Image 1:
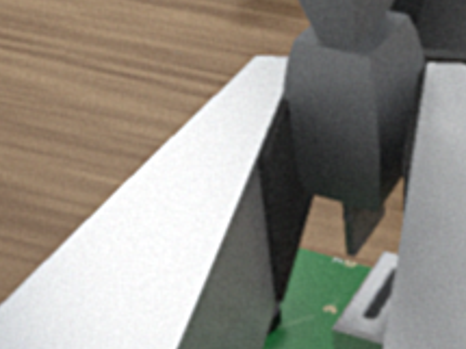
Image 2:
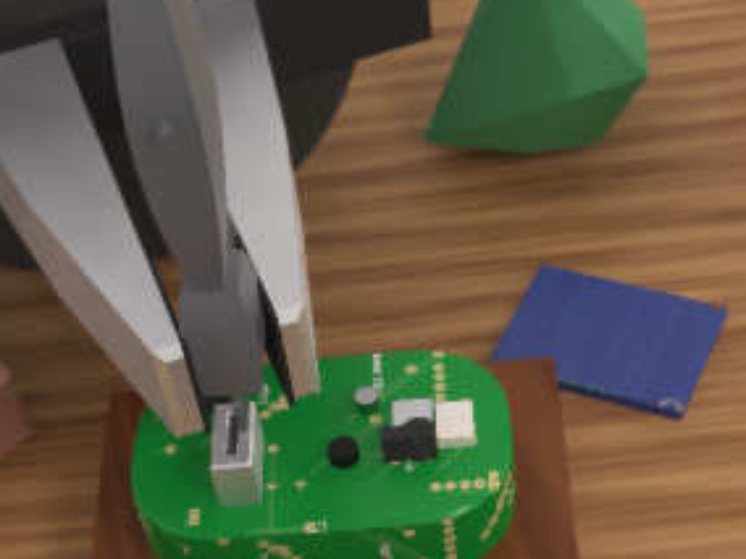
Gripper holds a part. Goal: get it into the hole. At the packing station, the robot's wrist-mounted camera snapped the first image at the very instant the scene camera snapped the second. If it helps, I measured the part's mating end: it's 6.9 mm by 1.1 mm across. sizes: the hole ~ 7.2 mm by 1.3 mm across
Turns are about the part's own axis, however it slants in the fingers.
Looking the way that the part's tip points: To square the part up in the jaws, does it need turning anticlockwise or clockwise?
anticlockwise

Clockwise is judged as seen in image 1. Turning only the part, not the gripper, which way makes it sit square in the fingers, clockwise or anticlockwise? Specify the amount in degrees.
19° anticlockwise
